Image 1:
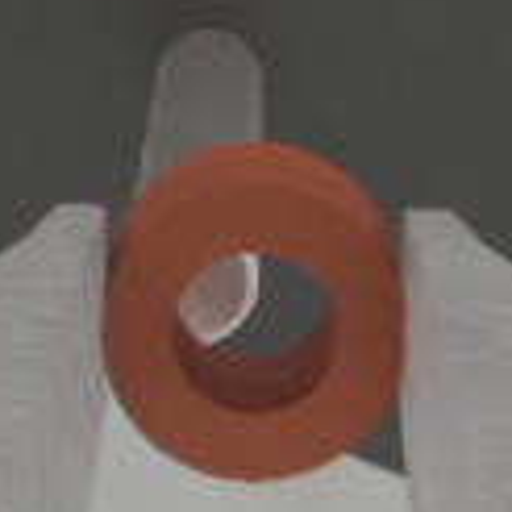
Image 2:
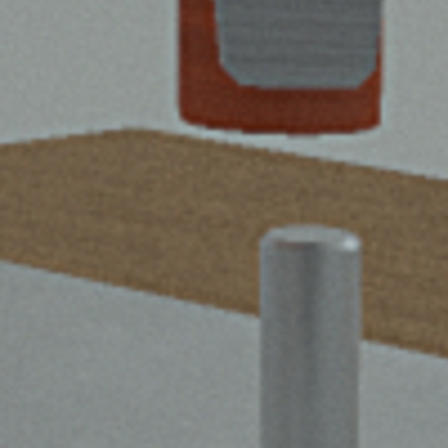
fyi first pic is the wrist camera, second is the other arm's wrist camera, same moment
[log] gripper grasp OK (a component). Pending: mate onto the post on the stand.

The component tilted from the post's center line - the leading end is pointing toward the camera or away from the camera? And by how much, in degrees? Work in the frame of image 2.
1° toward

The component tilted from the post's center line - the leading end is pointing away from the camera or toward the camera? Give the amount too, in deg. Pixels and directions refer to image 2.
1° toward

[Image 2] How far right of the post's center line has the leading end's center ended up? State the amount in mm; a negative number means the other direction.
-2.4

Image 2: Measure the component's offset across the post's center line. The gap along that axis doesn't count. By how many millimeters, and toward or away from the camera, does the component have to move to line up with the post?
3.2 mm toward the camera.

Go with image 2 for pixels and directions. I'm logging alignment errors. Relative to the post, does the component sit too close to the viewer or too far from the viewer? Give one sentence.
It sits too far from the viewer.
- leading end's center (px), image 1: x=250, y=282
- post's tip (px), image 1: x=189, y=280
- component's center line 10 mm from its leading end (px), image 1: x=254, y=331
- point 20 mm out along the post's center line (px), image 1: x=179, y=379
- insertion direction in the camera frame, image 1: [0.02, -0.14, 0.99]
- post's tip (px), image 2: x=310, y=234
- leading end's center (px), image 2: x=280, y=122
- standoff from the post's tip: 7.8 mm
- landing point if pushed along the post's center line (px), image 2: x=279, y=225
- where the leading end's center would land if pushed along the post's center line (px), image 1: x=251, y=248
